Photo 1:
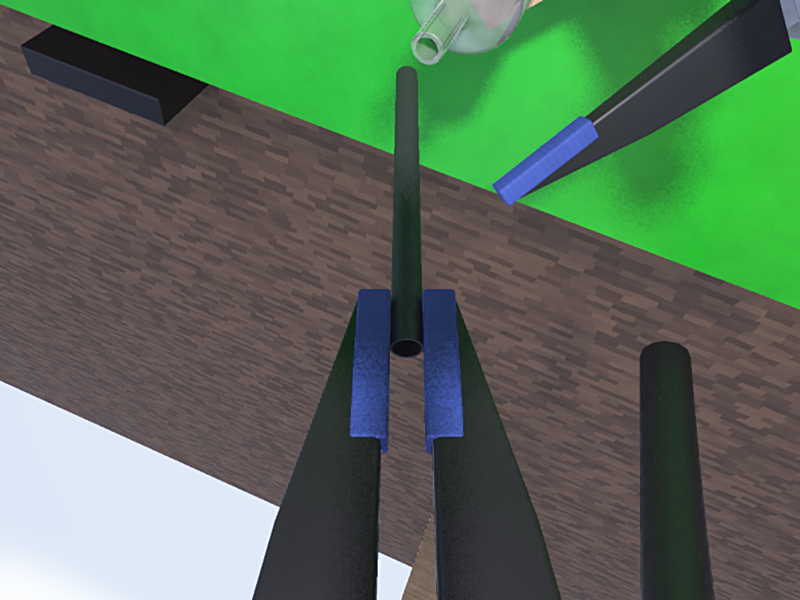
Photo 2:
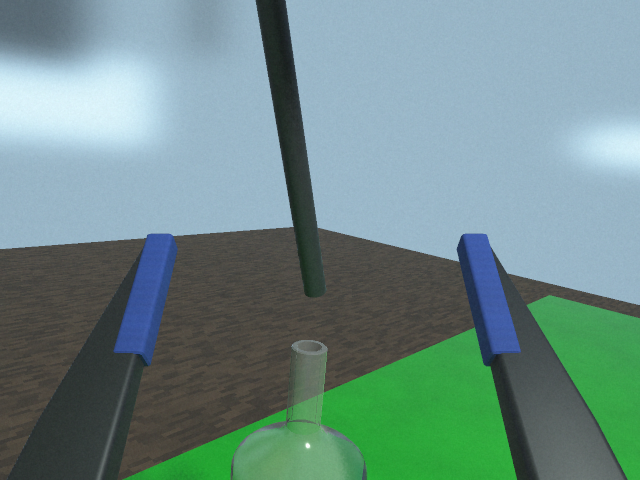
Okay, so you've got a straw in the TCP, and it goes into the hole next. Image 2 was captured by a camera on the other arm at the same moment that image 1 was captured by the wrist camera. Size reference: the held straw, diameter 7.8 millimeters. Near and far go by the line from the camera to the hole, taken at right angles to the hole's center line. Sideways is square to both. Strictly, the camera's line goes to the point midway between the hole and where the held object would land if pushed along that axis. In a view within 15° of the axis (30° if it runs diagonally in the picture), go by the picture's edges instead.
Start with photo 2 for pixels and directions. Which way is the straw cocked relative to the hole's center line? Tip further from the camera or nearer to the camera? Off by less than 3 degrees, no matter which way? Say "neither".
Further
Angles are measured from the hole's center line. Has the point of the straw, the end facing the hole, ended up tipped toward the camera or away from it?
Away from it
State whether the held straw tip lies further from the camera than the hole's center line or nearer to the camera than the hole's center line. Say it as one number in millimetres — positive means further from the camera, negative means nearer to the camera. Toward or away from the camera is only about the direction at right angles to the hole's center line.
+0.1
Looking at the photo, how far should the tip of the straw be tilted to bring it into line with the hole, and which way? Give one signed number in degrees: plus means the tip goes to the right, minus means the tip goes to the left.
-11°
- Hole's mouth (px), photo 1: (426, 49)
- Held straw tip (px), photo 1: (406, 75)
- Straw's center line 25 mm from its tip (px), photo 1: (406, 116)
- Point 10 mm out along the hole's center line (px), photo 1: (417, 62)
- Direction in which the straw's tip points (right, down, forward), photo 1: [0.00, -0.77, 0.64]
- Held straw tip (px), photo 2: (315, 291)
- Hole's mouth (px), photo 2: (309, 346)
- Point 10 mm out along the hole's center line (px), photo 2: (311, 320)
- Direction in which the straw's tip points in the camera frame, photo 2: [0.13, 0.87, 0.47]
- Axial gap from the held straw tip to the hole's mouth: 20.7 mm
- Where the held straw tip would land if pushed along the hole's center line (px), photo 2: (310, 346)
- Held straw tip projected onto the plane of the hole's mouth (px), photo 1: (426, 48)
